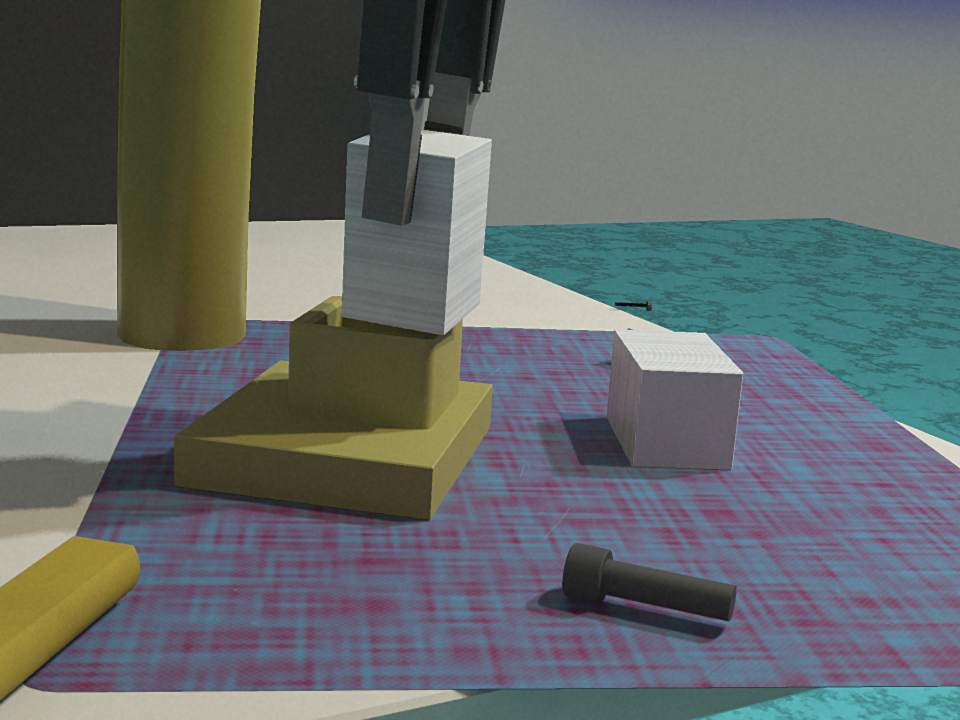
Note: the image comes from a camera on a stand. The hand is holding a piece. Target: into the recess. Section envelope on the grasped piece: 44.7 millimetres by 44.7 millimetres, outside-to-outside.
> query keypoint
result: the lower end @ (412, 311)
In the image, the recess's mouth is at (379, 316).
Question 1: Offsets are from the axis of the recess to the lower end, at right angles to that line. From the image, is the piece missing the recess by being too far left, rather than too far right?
No
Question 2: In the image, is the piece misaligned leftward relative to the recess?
No
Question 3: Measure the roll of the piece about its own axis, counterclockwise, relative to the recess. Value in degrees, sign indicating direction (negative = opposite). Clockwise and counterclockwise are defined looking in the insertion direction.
-7
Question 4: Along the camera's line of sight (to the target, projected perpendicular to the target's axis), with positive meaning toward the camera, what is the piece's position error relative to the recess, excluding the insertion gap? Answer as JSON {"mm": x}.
{"mm": 11.8}
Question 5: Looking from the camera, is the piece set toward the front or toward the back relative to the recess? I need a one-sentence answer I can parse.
It is set toward the front.
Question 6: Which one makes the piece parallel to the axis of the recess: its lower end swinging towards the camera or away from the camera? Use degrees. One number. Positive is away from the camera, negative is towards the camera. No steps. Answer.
-6
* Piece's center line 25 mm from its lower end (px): (415, 253)
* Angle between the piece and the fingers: 6 degrees
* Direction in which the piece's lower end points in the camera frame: [-0.07, 0.94, 0.35]
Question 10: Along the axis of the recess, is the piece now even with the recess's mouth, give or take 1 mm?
No
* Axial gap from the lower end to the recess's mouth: 5.6 mm
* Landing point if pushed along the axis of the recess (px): (411, 323)
